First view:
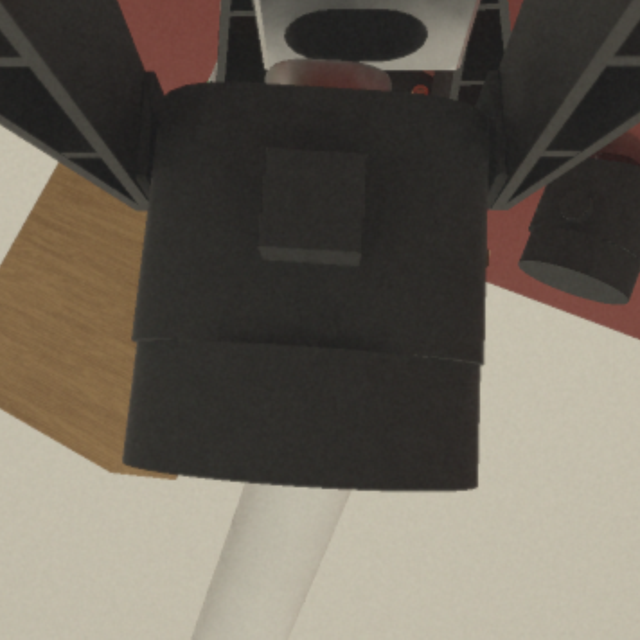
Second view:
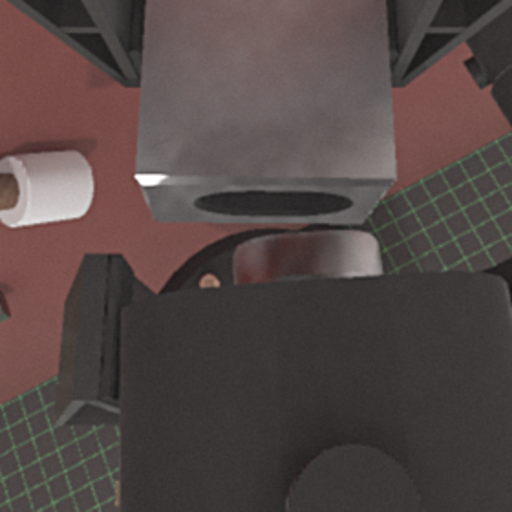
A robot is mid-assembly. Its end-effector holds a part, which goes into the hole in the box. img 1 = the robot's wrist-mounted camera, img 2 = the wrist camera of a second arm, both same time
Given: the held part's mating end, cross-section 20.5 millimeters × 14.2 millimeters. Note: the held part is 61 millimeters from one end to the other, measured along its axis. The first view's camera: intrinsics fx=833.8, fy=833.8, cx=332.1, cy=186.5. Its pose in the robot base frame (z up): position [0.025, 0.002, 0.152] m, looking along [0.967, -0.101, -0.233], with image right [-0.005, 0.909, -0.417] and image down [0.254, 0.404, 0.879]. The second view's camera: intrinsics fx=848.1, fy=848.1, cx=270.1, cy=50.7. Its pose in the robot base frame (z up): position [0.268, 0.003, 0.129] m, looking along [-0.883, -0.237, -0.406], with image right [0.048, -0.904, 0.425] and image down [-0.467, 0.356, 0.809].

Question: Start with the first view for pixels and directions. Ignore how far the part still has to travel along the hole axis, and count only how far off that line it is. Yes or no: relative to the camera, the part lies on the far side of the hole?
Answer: Yes
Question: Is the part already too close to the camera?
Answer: No
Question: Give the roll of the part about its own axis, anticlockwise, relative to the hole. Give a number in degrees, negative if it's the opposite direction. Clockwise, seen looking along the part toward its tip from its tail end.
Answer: 0
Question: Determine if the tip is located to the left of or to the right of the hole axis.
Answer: Left
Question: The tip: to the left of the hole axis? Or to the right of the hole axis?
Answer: Left
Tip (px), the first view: [329, 76]
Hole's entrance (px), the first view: [355, 37]
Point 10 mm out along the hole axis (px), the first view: [356, 92]
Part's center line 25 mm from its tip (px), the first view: [318, 227]
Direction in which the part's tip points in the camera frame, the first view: [0.07, -0.97, 0.25]
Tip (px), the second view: [305, 245]
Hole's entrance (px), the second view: [273, 204]
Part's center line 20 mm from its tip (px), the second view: [320, 398]
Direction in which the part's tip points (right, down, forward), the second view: [-0.08, -0.88, 0.47]
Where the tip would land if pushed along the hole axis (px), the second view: [304, 201]
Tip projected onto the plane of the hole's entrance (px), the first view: [328, 42]
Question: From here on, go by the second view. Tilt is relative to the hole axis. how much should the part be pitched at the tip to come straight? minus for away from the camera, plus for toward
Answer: +5°
